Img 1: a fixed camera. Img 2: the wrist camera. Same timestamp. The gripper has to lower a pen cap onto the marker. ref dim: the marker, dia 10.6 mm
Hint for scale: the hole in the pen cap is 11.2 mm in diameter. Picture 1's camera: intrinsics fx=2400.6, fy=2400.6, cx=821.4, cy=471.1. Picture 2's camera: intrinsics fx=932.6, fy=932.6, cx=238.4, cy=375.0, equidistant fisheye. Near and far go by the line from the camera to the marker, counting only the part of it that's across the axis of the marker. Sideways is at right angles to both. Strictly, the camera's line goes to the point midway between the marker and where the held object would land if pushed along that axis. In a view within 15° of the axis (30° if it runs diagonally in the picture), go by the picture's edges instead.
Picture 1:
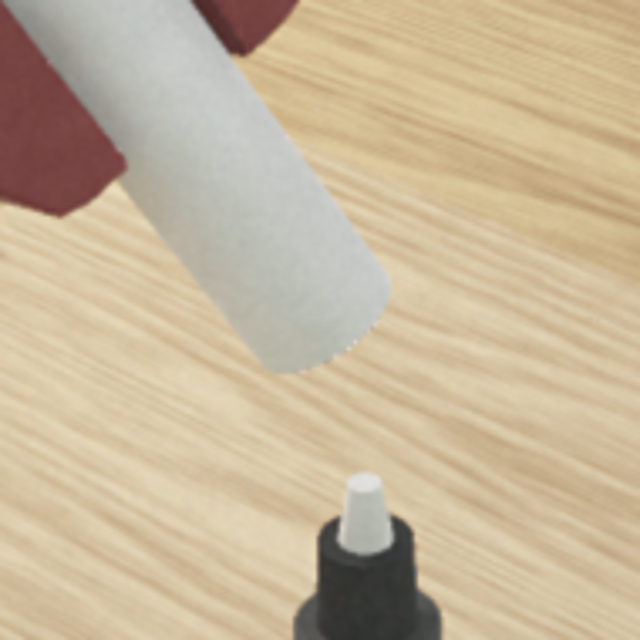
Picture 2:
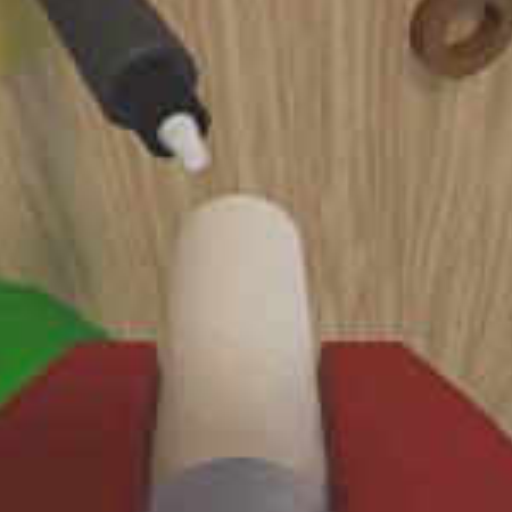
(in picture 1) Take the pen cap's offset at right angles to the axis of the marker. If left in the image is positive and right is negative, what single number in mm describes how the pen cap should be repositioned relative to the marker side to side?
-3.1 mm
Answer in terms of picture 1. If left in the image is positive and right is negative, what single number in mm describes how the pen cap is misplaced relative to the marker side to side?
+3.1 mm
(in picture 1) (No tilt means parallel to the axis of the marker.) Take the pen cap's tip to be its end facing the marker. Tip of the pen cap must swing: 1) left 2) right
1
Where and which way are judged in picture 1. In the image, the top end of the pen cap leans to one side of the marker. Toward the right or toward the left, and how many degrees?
Toward the left, 31°
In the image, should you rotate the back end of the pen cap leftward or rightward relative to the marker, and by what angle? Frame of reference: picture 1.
Rightward, 31°
